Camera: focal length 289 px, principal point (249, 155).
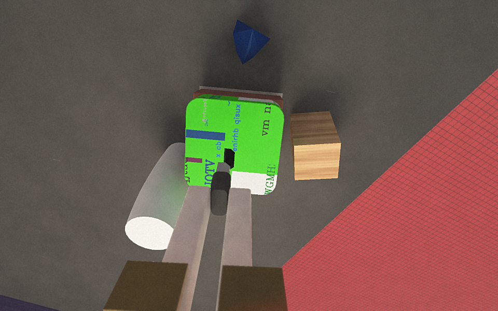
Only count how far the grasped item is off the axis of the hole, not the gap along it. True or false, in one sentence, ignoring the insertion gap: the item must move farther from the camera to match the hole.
True, it must move farther from the camera.
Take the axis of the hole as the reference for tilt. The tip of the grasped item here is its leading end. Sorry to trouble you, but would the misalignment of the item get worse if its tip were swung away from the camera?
No
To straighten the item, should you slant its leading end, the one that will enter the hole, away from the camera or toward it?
away
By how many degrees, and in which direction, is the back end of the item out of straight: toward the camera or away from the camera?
7.1°, away from the camera
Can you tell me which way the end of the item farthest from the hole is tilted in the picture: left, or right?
Right
